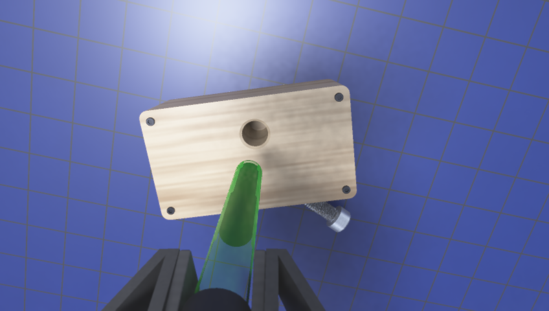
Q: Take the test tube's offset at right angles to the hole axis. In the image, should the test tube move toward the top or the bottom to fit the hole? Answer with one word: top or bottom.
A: top
